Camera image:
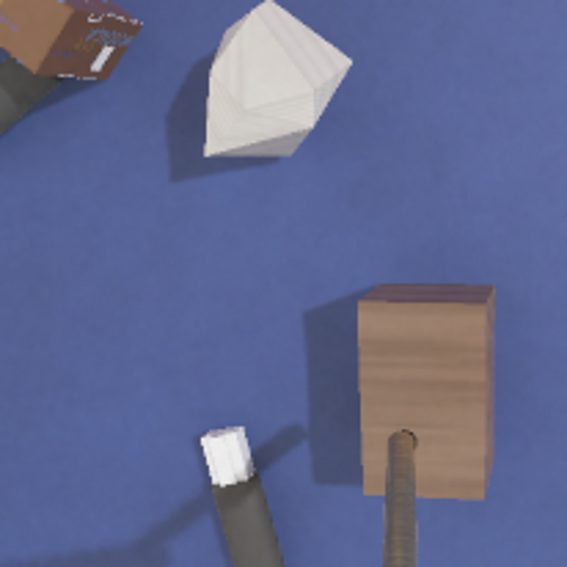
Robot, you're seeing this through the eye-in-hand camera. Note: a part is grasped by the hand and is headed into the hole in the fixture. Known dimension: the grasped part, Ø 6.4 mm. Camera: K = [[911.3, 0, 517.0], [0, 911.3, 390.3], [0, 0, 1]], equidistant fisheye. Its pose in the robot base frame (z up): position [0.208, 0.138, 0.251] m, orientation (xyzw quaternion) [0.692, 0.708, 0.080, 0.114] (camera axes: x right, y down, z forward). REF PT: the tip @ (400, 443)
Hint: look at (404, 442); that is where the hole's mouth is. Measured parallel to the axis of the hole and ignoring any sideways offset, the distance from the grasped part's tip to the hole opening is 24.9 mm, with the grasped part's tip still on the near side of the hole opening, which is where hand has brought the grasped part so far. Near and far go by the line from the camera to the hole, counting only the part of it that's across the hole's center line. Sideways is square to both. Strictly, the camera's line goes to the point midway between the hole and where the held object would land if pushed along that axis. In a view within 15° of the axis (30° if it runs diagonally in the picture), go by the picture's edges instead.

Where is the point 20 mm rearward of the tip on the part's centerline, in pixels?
(400, 486)

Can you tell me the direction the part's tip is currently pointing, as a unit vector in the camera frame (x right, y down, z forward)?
[-0.11, -0.39, 0.91]

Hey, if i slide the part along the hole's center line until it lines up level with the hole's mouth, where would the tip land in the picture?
(417, 412)

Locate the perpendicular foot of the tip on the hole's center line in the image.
(386, 476)

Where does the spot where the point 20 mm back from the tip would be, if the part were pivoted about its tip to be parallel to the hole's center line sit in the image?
(384, 474)

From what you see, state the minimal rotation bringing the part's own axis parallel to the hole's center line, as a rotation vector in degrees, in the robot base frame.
[9, -7, 0]

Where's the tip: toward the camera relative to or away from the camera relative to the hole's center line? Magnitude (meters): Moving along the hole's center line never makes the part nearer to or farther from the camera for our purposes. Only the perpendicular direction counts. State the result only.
0.0089 m toward

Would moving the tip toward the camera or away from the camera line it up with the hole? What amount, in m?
0.0089 m away

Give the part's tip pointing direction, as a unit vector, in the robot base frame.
[-0.13, -0.16, -0.98]

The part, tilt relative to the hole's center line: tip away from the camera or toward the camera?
Toward

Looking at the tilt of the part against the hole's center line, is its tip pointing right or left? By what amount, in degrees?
12° left

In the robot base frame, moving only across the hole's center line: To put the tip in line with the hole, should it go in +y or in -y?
-y
